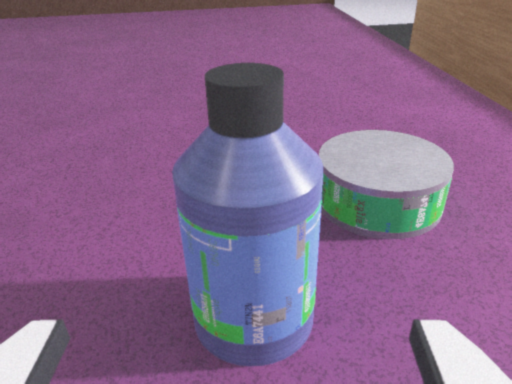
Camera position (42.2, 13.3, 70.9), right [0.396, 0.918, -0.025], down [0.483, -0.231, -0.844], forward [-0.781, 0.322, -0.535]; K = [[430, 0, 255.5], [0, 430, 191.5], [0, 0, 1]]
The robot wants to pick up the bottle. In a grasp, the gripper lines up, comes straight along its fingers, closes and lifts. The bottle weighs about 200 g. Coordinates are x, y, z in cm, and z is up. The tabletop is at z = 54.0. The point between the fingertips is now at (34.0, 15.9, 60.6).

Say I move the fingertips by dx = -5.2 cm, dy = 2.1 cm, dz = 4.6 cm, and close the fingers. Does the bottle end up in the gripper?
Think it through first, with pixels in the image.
Open fingertips: (88, 112) and (379, 108)
Their height above the table: 11.3 cm
Way in: clear.
The fingers overlap it by 0.6 cm from their tips.
They meet a corner or a slope.
That's too steep for friction to hold.
Answer: No.

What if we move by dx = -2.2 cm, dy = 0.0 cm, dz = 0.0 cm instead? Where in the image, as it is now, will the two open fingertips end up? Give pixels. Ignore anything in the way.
(64, 281) and (365, 280)
